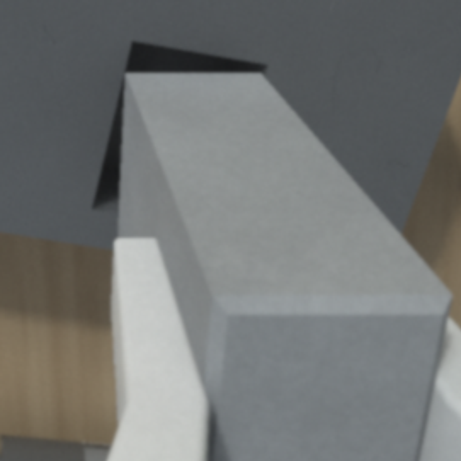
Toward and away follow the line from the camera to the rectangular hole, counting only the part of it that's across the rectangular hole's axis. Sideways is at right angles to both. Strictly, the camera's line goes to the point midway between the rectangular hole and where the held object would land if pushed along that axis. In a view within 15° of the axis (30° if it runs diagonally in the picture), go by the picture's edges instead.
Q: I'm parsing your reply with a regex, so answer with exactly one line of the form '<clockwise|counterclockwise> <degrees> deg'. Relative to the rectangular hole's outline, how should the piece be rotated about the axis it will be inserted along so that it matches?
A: clockwise 10.4 deg
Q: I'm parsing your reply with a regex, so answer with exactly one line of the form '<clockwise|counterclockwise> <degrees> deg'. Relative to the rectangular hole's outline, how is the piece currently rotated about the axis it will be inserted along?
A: counterclockwise 10.4 deg
